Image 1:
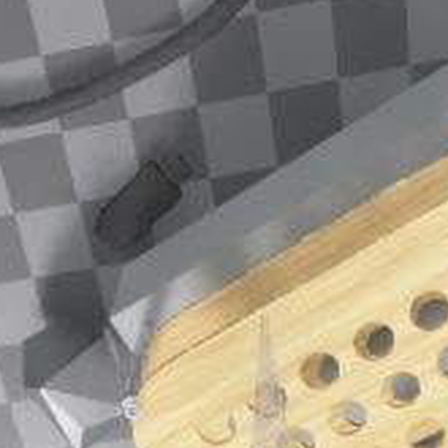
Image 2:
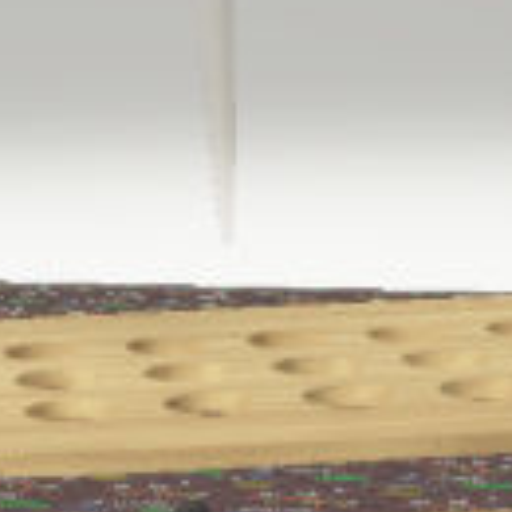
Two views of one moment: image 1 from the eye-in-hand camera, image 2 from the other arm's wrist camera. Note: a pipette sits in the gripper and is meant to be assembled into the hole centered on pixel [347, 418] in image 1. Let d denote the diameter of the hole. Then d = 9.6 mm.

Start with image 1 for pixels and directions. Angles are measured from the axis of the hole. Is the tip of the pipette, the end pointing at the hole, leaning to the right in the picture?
Yes

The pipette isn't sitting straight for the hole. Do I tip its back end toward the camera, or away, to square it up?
Toward

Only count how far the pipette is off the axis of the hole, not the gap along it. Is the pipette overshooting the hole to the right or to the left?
left

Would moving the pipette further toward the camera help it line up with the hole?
No

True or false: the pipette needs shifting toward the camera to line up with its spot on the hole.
False
